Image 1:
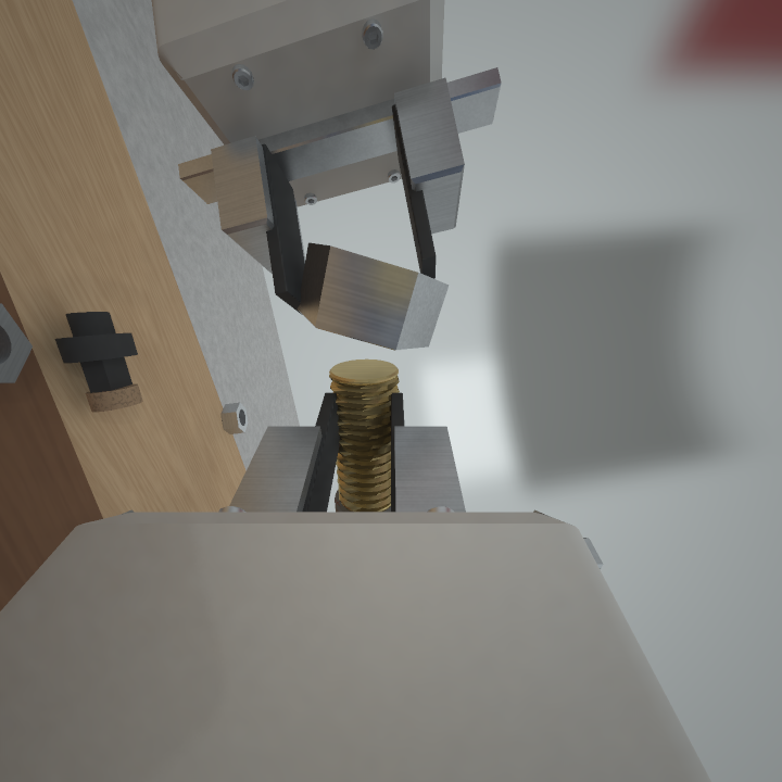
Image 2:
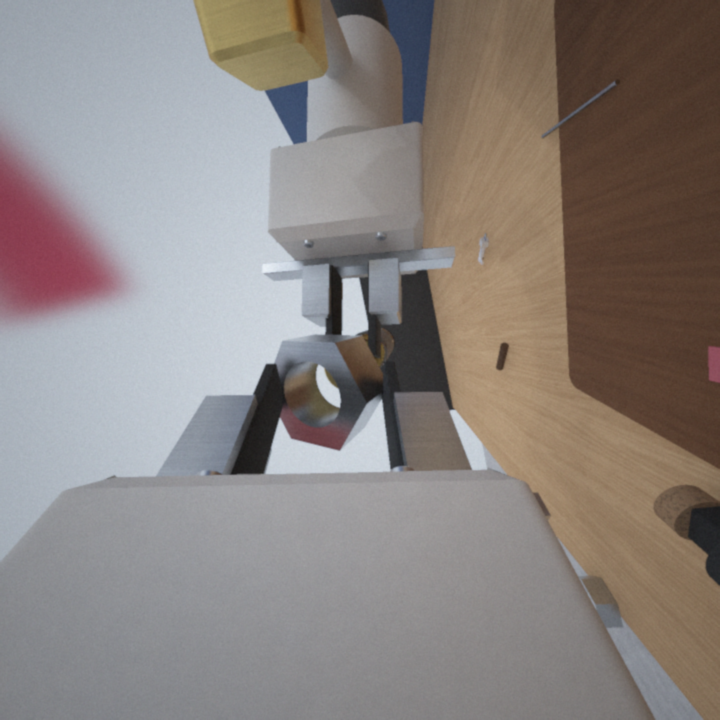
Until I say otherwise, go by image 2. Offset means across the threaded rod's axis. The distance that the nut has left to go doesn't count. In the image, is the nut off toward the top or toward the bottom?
Bottom
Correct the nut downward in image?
No
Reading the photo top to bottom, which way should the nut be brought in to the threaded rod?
Toward the top
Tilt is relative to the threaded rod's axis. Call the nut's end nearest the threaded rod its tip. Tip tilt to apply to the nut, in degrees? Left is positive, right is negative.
+15.6°
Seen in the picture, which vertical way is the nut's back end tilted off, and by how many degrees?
Down, 2.7°
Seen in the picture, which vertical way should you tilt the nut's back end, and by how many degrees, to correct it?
Up, 2.7°
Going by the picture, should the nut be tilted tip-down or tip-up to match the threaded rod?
tip-down
